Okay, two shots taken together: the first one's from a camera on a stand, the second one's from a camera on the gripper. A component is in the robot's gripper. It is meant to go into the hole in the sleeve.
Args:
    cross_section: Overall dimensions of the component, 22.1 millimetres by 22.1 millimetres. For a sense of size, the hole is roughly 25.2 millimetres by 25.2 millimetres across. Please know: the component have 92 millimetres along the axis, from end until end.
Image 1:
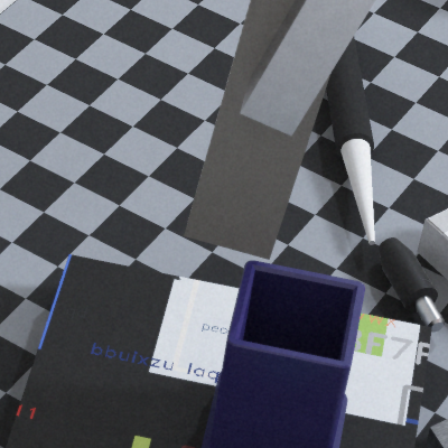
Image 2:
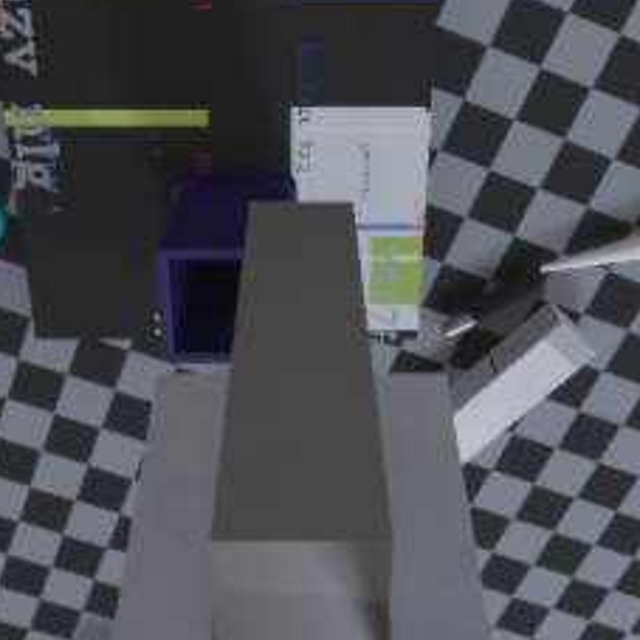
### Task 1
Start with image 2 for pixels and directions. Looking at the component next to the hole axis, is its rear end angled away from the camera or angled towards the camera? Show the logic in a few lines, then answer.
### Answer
If it were straight, the component would be seen about 23° from end-on
It's seen about 29° from end-on
Its rear end leans 29 - 23 = 6° away from the camera, so its tip points towards the camera
Final answer: away
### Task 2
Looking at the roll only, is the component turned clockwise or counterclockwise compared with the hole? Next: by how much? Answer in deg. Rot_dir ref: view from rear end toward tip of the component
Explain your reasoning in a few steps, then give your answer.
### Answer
Across its tip, its midline runs from (251, 246) to (351, 246)
Matched to the hole, that would run from (251, 246) to (351, 246)
So it's rolled about 0°
Final answer: 0°
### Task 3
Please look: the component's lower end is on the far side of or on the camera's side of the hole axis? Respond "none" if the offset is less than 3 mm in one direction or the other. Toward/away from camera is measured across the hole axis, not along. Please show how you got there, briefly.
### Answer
Image 2: tip at (301, 246), hole at (222, 308)
Image 1: tip at (233, 218), hole at (297, 311)
Let g be the gap along the axis, d the offset away from image 2's camera, and s the offset to the right in image 2
s ≈ 16.4 mm
In image 2 it looks -16.5 mm out along the axis: 0.47 g + 0.88 d - 0.07 s = -16.5
In image 1 it looks 20.1 mm out along the axis: 0.7 g - 0.09 d + 0.7 s = 20.1
Solving: g = 9.4 mm, d = -22.5 mm
Final answer: camera's side
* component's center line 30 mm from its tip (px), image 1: (260, 132)
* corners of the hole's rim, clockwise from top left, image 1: (255, 267), (354, 287), (340, 358), (239, 337)
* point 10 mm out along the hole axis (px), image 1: (302, 283)
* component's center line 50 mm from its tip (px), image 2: (301, 390)
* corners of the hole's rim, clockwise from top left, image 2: (167, 260), (274, 260), (276, 354), (173, 354)
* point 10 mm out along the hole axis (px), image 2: (219, 328)
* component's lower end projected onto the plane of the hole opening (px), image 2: (301, 230)
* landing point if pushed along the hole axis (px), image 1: (229, 244)
